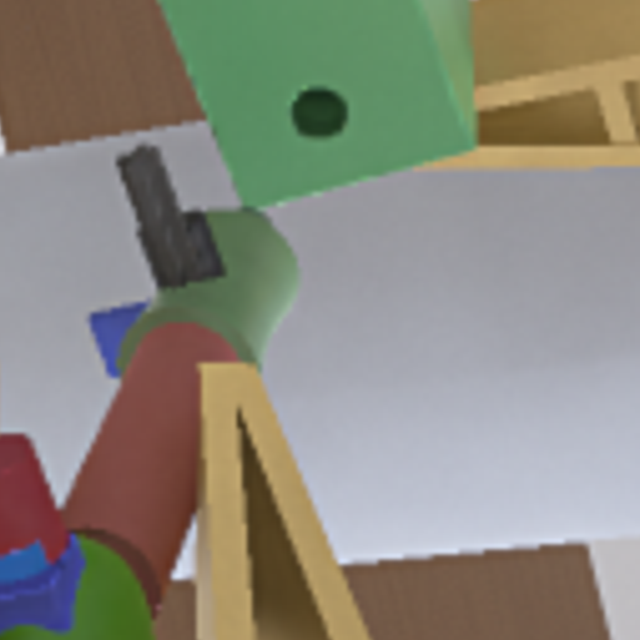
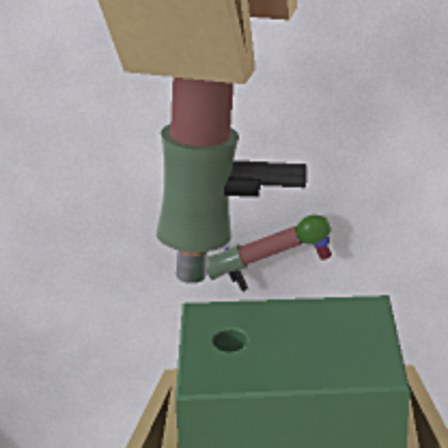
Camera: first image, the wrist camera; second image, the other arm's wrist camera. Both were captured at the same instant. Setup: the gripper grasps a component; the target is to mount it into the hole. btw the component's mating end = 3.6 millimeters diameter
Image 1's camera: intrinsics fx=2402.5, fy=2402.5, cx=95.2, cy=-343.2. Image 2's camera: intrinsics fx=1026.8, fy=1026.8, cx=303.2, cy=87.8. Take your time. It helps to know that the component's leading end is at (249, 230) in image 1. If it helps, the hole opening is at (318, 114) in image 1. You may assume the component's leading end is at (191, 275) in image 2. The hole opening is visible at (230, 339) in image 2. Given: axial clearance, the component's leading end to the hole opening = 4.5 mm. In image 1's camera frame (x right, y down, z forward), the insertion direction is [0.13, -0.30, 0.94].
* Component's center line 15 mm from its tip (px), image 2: (198, 157)
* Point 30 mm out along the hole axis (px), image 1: (297, 382)
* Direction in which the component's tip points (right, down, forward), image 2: [-0.09, 0.94, 0.33]
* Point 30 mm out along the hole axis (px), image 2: (220, 102)

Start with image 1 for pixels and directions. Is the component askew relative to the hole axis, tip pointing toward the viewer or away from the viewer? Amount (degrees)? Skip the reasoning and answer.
2.6° away

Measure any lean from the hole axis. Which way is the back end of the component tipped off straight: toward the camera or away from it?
The back end is tipped toward the camera.
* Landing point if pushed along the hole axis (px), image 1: (253, 195)

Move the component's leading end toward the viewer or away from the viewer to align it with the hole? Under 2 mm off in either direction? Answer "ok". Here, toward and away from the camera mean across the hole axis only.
Toward

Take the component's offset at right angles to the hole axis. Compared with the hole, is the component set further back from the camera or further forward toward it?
Further back
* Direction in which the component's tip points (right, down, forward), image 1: [0.26, -0.24, 0.93]
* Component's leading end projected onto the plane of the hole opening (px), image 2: (193, 306)

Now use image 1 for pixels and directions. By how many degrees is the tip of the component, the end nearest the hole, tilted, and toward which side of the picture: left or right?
8.0° to the right

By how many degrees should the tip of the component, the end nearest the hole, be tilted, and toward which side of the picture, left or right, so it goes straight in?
8.0° to the left
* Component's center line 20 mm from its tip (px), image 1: (179, 393)
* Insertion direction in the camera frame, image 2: [0.00, 0.90, 0.44]

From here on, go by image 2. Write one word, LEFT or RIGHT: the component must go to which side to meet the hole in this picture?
RIGHT

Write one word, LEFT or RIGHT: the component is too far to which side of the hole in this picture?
LEFT
